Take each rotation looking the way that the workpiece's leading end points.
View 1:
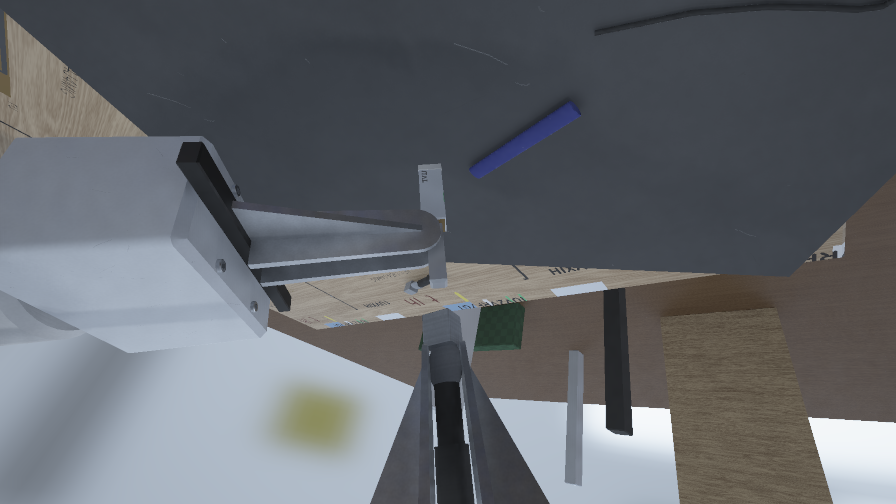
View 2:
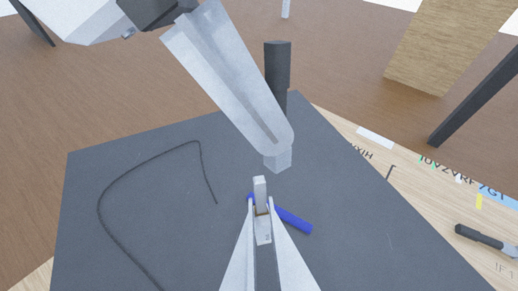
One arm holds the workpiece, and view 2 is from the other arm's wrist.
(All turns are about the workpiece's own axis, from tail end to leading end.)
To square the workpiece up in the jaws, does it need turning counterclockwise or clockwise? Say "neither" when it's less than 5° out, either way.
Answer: clockwise

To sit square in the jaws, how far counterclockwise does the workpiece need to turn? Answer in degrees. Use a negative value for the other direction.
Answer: -26

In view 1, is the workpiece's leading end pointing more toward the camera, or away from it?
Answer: away
